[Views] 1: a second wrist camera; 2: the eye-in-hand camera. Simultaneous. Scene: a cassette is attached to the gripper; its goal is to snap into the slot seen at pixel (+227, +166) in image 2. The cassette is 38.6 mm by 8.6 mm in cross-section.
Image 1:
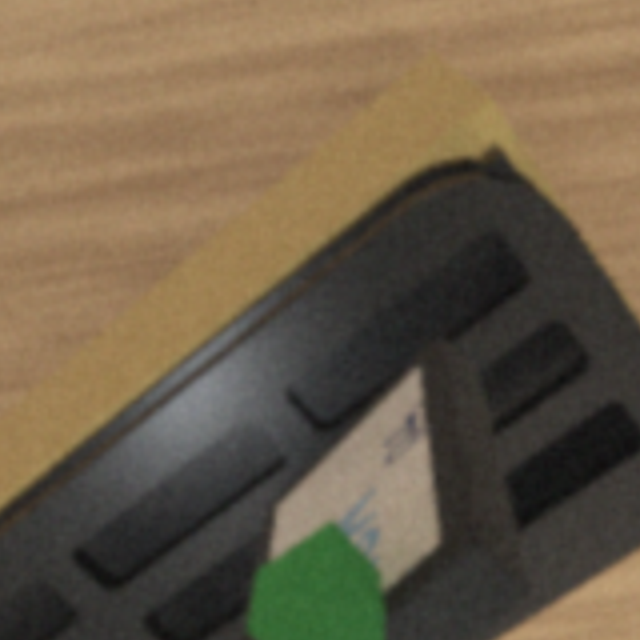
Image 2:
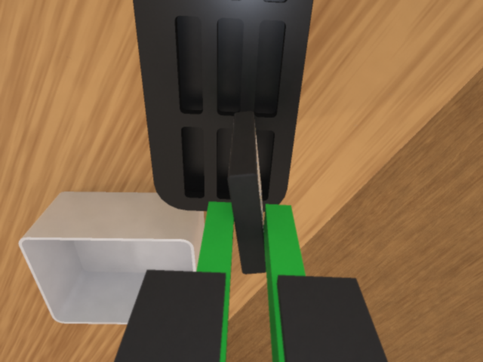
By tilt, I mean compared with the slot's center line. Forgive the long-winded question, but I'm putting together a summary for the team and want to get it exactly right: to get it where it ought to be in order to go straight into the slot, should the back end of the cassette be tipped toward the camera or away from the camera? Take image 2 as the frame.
Away
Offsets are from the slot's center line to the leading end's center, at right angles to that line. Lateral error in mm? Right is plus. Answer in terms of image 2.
10 mm
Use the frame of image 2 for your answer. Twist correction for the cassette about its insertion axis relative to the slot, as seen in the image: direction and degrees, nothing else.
clockwise 9°
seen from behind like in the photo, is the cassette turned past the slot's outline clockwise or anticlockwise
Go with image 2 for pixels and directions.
anticlockwise
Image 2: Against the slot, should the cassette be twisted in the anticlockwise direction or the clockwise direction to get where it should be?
clockwise
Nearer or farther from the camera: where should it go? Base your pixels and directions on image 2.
farther
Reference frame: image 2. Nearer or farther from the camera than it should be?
nearer
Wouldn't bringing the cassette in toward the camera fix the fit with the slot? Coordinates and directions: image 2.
No
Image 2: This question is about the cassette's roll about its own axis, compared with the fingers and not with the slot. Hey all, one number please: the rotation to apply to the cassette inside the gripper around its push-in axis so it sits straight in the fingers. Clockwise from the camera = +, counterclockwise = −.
9°
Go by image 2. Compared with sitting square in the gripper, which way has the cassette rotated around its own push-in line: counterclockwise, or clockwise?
It has rotated counterclockwise, by 9 degrees.
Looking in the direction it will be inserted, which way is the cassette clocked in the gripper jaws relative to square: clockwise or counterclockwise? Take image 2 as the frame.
Counterclockwise
